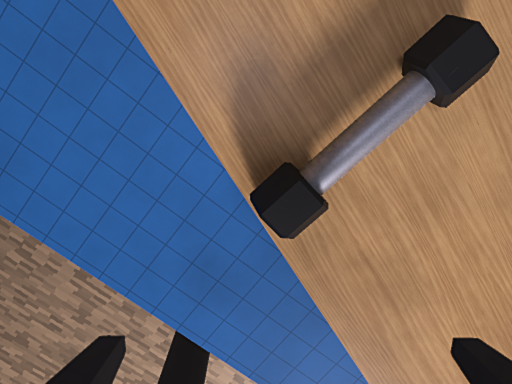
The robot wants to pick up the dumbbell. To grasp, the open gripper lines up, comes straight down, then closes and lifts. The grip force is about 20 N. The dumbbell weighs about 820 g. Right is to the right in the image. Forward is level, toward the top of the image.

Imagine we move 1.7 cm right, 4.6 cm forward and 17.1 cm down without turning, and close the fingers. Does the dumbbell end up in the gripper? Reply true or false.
false

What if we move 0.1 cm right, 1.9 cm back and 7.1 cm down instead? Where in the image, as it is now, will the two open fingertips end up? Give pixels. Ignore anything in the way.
[183, 278] and [366, 279]

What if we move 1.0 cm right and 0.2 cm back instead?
[162, 349] and [486, 350]

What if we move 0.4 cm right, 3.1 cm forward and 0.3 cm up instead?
[123, 241] and [491, 244]
